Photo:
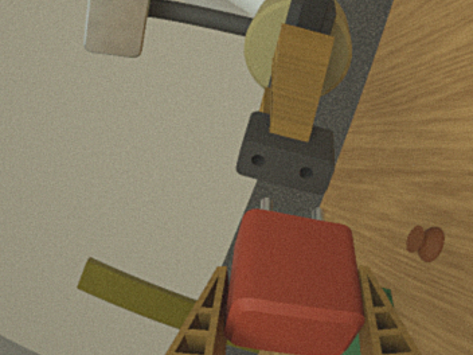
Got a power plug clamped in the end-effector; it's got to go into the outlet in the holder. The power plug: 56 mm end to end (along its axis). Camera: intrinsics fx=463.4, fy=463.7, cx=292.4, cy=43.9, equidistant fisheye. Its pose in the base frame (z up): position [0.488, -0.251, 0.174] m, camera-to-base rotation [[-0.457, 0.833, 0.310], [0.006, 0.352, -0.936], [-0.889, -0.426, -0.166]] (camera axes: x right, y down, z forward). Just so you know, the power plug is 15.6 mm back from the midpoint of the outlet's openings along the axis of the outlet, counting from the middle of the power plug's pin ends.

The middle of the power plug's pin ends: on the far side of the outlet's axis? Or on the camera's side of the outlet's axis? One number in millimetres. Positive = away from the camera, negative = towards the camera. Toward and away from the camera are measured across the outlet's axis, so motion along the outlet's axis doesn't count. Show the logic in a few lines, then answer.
Leading end at [292, 206], outlet at [282, 166]
Gap along the axis ≈ 15.6 mm
Pushed straight in, it lands at [294, 181]
Its miss has a component of 13.5 px away from the camera
Scale that way ≈ 2.1 px/mm
Offset = 13.5 / 2.1 = 6.4 mm
So: 6.4
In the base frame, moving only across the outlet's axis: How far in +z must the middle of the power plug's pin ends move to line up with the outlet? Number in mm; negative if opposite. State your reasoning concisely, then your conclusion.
Move right ≈ -5.5 mm, along [-0.37, 0.06, -0.93]
Move away from the camera ≈ -6.4 mm, along [0.93, 0.03, -0.37]
z: -5.5 × -0.93 + -6.4 × -0.37 = 7.5 mm
So: 7.5
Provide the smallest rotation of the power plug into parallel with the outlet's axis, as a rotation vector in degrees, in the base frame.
[4, 0, 0]
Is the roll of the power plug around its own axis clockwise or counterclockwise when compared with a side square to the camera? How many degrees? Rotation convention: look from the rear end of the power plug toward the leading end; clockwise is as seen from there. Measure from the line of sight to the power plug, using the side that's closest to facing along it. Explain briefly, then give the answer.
Across its leading end, its midline runs from [261, 200] to [323, 212]
Square to the camera, that would run from [260, 206] to [324, 206]
So it's rolled about 15° clockwise
So: 15 degrees clockwise
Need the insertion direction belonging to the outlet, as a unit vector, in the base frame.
[0.00, -1.00, -0.07]
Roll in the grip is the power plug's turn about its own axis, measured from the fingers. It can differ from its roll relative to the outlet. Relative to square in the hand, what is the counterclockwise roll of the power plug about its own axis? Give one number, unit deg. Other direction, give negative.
-15
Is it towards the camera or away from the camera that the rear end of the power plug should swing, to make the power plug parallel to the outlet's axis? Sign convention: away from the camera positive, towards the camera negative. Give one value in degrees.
-2
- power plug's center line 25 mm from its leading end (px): [292, 256]
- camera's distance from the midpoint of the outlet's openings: 17.9 cm
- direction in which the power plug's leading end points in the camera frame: [0.00, -0.36, 0.93]
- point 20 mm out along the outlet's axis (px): [277, 198]
